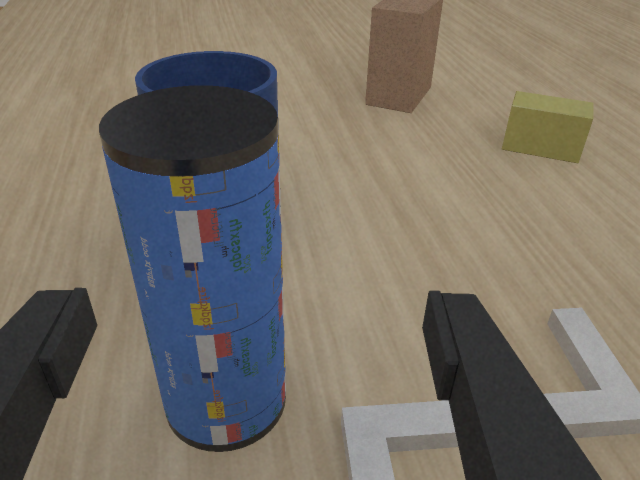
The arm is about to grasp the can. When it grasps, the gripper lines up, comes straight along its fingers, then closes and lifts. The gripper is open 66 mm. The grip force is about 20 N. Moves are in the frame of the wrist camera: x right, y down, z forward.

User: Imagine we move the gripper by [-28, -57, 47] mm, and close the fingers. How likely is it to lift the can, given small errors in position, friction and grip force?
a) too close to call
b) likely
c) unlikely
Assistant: c

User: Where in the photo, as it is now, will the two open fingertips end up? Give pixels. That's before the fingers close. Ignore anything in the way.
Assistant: [60, 84] and [295, 87]

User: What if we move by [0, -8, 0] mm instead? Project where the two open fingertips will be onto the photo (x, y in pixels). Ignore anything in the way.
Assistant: [93, 265] and [424, 268]

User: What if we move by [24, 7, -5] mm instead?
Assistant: [210, 346] and [558, 348]

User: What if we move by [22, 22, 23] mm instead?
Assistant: [222, 384] and [496, 386]
